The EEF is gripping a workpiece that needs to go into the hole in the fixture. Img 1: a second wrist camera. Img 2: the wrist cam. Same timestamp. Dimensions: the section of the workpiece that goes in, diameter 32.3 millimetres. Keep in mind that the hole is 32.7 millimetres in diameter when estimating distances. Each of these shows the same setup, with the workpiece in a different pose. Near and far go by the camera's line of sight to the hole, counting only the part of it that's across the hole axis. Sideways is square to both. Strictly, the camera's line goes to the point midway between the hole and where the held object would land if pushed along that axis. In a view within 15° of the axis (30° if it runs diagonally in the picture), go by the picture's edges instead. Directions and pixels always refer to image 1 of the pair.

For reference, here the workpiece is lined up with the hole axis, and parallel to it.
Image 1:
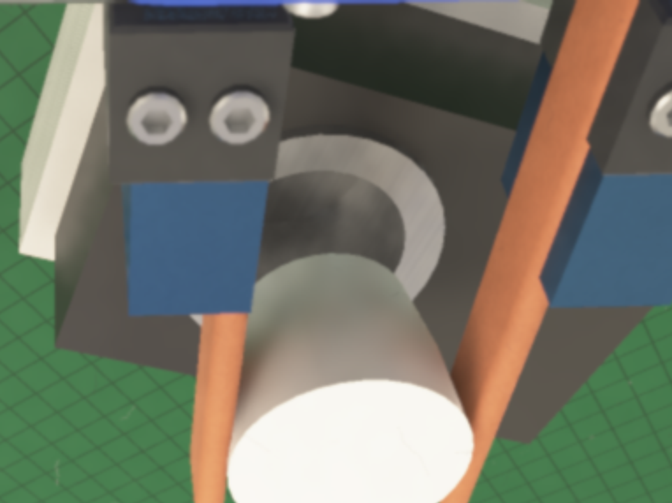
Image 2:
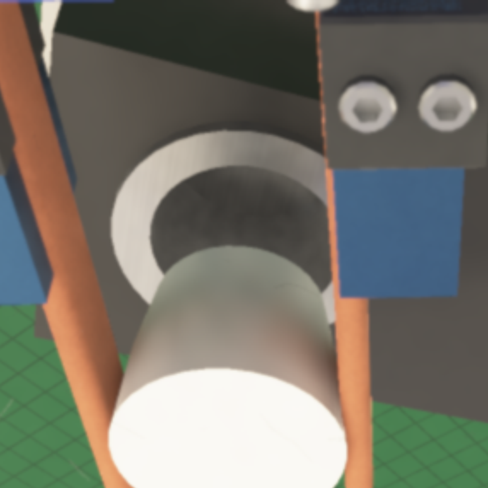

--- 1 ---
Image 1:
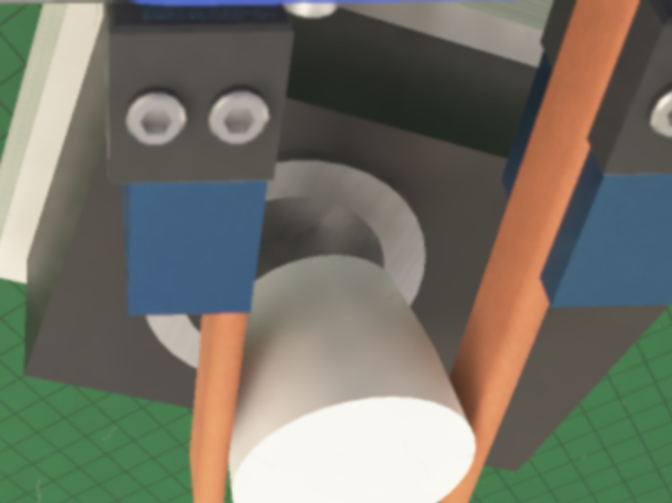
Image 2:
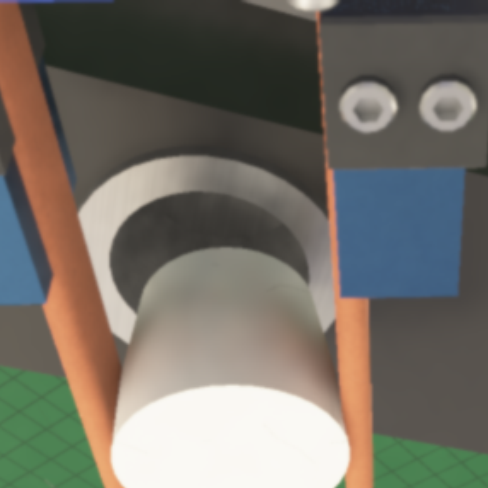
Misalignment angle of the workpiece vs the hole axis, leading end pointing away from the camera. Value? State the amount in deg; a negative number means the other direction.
-5.5
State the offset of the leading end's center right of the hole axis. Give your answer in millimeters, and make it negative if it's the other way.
3.4
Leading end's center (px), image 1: (311, 321)
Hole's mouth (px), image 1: (281, 282)

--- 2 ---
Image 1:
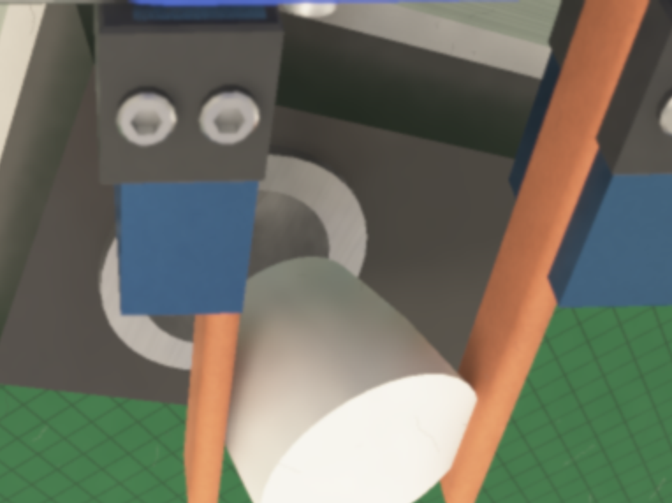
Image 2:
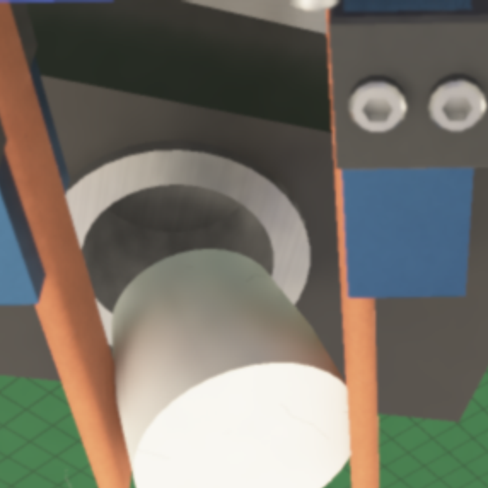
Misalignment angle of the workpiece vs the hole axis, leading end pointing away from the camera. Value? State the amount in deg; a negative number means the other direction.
-4.8
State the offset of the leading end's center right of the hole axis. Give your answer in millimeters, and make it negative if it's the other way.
3.2
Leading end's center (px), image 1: (276, 329)
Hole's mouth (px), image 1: (234, 272)

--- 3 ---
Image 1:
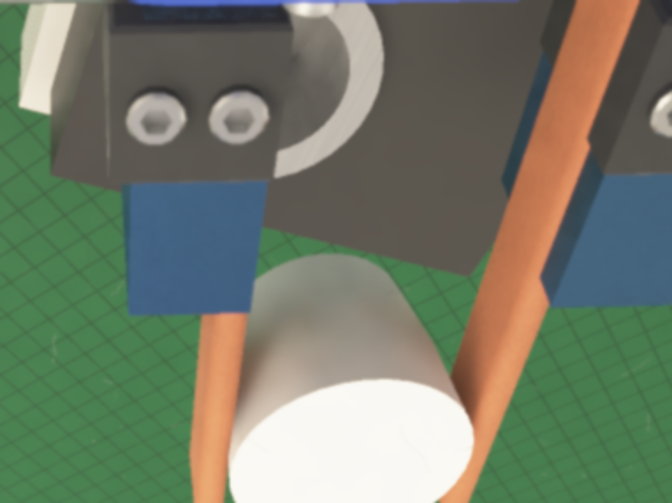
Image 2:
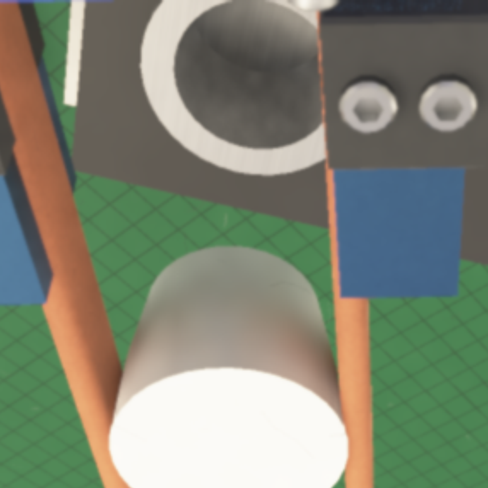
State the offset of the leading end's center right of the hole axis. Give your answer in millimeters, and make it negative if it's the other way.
-0.1
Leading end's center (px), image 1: (312, 323)
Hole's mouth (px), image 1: (265, 81)

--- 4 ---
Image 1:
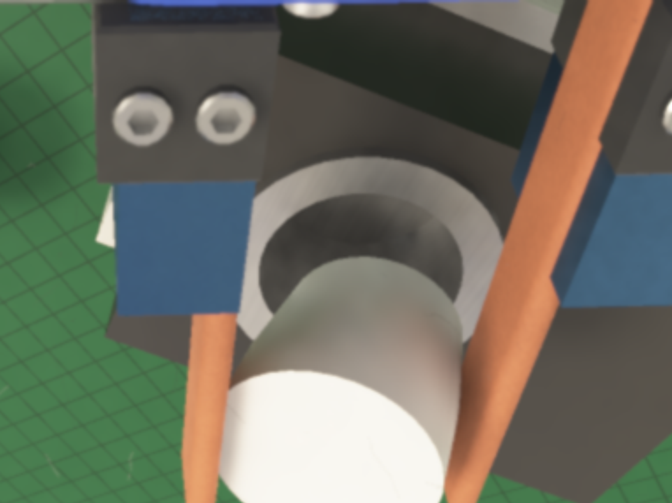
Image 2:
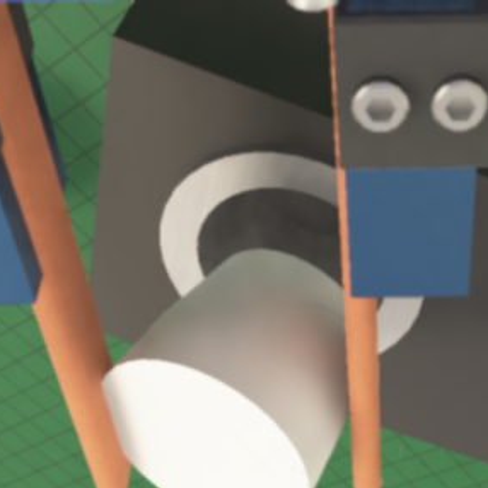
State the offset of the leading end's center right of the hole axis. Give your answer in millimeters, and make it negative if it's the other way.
2.7
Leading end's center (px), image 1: (372, 330)
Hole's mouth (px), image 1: (358, 277)

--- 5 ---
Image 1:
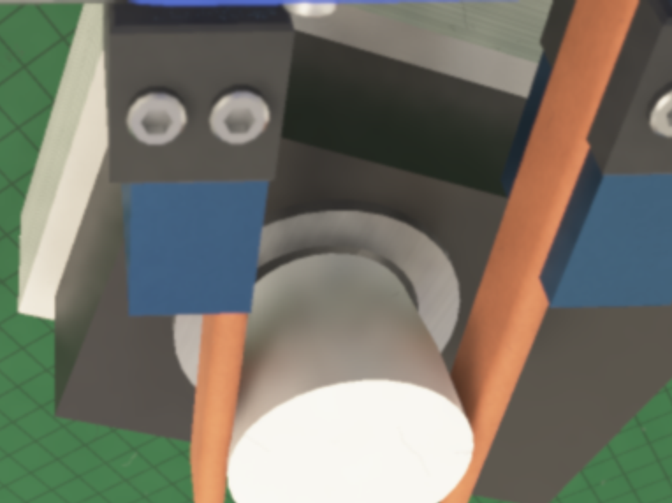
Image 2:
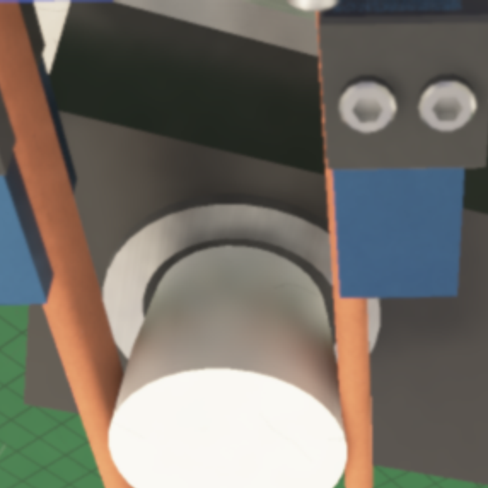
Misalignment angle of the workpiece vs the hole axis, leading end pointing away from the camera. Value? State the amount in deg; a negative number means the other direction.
0.0
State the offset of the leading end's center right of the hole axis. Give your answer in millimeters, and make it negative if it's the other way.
0.8
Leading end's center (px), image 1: (319, 323)
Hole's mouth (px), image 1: (315, 327)
